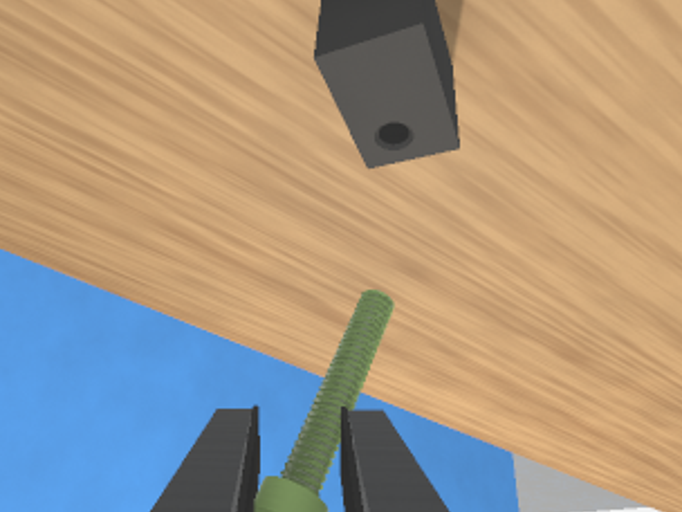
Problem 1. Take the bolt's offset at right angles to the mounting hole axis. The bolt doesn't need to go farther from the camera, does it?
Yes, it does.

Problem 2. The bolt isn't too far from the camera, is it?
No, it isn't.

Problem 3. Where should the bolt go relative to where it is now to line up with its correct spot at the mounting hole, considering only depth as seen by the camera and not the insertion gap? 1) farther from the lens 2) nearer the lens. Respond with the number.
1

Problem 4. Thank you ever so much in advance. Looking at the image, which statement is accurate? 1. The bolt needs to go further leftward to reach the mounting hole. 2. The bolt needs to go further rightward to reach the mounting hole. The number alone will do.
2

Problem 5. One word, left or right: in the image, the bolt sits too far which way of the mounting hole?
left

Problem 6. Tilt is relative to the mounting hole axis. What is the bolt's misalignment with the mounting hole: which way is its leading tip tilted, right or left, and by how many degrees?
Right, 17 degrees

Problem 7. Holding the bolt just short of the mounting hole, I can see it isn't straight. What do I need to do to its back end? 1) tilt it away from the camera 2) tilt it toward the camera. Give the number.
1

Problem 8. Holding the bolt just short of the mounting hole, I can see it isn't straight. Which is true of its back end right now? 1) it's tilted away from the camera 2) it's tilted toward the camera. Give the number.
2

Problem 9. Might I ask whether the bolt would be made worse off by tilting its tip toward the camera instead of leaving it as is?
No
